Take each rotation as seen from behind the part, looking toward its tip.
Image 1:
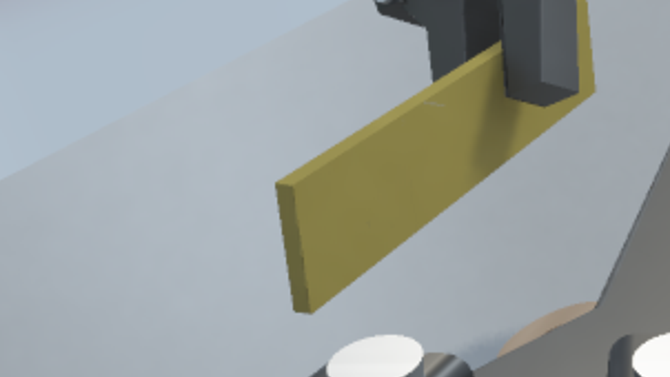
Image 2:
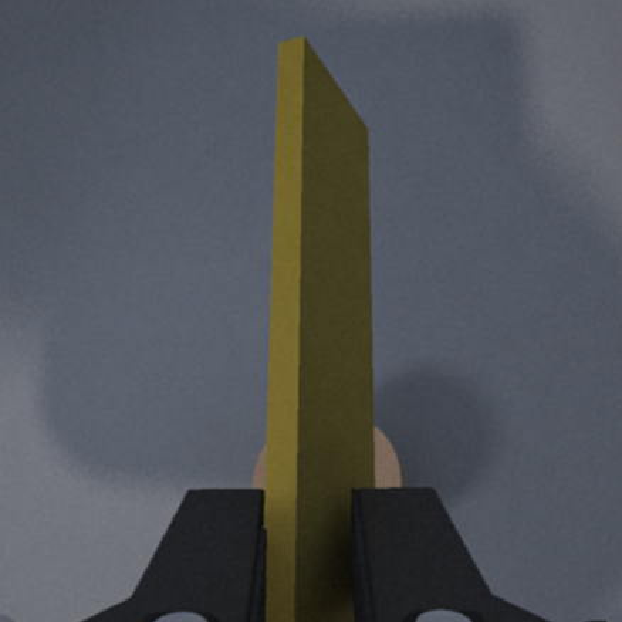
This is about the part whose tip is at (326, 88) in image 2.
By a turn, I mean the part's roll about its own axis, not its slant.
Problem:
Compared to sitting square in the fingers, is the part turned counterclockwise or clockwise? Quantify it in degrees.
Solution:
24 degrees counterclockwise
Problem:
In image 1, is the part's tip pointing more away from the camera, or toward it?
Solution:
toward
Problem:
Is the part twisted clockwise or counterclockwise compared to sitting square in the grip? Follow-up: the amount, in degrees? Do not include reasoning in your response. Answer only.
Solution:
24 degrees counterclockwise
